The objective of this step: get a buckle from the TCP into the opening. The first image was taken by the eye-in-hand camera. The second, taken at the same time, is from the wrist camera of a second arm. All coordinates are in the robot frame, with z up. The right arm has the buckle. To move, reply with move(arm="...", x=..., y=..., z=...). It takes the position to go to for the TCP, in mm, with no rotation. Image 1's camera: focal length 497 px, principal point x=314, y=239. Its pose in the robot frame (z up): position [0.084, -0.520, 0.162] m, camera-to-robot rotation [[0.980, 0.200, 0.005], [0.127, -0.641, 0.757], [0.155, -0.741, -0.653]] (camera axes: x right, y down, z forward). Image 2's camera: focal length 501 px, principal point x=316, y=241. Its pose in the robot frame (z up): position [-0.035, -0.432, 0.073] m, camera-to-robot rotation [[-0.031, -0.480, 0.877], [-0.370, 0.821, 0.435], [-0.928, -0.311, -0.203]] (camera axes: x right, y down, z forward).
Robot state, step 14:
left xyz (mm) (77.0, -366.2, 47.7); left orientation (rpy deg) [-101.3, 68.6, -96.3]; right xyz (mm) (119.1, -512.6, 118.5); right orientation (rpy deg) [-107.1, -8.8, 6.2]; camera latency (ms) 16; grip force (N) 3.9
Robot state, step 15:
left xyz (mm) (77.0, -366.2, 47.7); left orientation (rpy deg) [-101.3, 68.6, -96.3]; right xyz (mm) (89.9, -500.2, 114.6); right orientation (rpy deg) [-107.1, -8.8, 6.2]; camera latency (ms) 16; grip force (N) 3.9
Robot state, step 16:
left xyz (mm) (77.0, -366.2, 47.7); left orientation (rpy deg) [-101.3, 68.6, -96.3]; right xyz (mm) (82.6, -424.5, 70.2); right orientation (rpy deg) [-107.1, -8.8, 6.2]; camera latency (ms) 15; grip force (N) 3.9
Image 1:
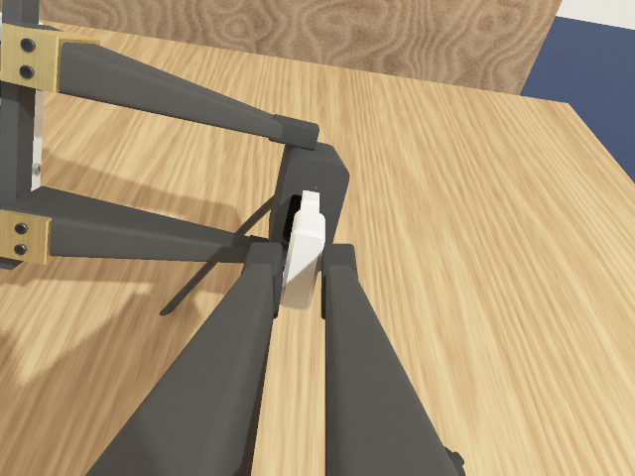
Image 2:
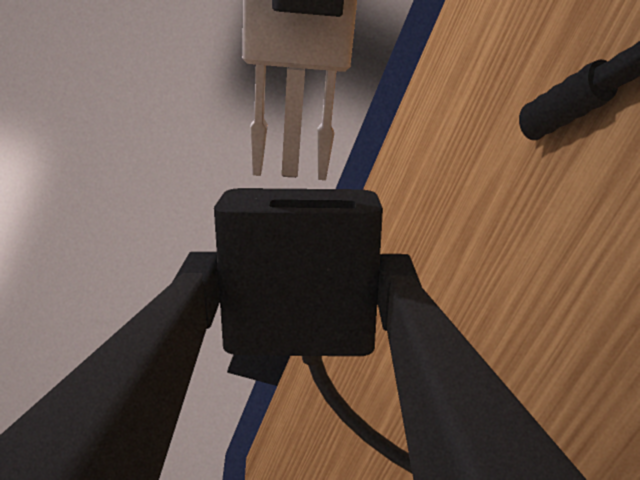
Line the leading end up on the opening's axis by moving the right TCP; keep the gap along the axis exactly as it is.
move(arm="right", x=80.1, y=-426.8, z=65.1)
